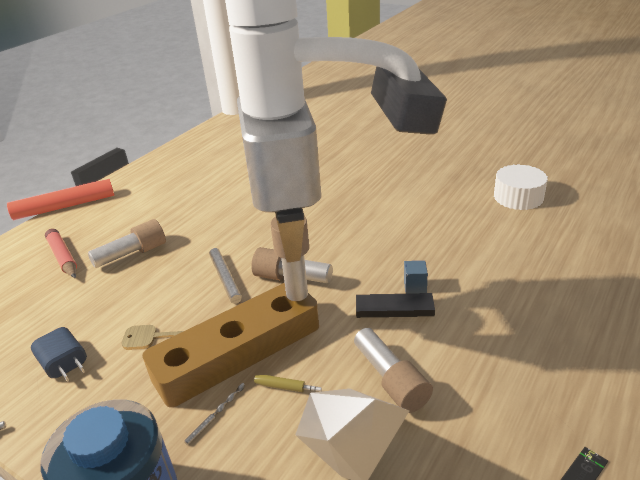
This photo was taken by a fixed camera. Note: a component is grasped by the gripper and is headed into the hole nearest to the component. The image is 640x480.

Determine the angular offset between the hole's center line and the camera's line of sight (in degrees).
49
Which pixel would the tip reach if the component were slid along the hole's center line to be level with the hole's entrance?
(297, 299)
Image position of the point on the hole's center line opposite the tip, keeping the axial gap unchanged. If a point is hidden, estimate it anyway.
(282, 299)
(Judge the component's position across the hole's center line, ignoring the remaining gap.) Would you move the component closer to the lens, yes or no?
Yes
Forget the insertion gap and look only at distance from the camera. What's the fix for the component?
Move it toward the camera.
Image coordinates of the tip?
(297, 294)
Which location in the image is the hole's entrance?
(282, 303)
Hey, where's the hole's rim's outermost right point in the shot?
(294, 302)
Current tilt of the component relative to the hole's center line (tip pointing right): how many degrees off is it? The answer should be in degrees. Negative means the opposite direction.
0
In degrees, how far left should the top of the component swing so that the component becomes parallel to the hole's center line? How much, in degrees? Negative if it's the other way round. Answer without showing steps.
0
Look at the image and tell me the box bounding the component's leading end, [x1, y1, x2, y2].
[287, 288, 306, 301]
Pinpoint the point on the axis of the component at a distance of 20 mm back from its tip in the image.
(295, 276)
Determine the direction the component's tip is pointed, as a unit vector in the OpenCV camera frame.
[0.06, 0.81, 0.58]
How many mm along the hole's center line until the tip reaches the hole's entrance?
4.7 mm
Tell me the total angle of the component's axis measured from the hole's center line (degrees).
0
